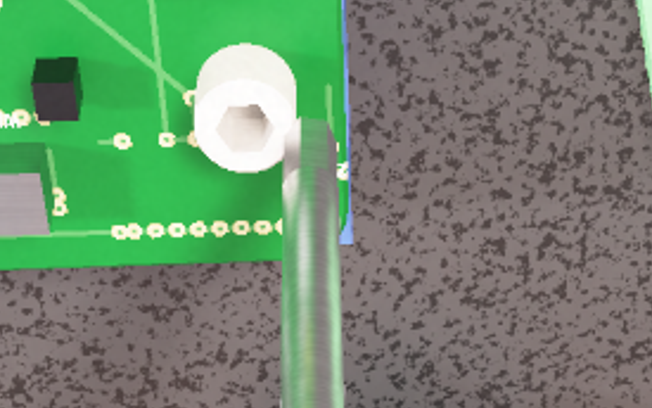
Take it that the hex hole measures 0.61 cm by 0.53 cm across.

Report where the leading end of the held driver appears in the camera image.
[310, 138]

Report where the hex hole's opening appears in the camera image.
[245, 129]

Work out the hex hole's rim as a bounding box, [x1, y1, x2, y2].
[216, 104, 273, 152]

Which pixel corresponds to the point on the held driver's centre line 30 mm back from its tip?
[311, 310]

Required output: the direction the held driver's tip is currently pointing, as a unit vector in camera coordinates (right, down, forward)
[-0.03, -0.73, 0.69]

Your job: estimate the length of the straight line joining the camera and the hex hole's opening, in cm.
19.8 cm

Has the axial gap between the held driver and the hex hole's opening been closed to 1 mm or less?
yes

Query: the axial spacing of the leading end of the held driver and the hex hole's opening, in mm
0 mm

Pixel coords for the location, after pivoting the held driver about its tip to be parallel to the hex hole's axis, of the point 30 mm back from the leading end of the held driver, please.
[312, 310]

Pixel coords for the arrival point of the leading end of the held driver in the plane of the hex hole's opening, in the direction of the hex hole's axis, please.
[310, 137]

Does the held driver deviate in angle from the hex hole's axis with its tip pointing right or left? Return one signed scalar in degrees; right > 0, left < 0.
0

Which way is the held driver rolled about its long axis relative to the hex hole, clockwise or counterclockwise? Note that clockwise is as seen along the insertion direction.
clockwise

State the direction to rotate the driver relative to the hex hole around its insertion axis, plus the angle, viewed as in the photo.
counterclockwise, 11°

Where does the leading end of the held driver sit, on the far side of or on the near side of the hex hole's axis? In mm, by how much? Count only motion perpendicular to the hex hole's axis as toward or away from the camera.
far side, 1 mm

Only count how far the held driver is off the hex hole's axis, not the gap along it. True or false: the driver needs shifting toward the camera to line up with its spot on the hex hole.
True
